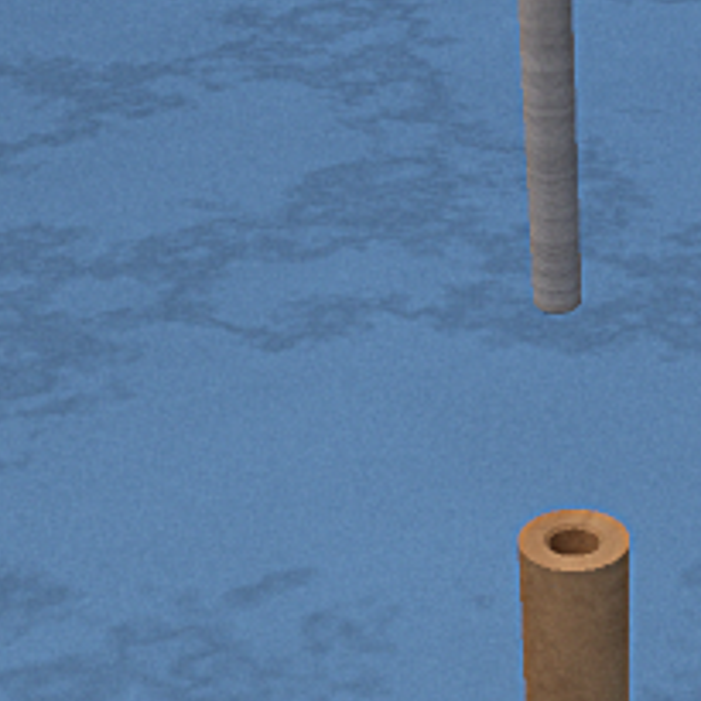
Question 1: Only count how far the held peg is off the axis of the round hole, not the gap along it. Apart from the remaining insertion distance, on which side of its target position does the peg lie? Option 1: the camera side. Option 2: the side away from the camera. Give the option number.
2

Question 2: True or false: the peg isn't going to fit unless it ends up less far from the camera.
True

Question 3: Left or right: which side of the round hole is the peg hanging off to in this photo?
left
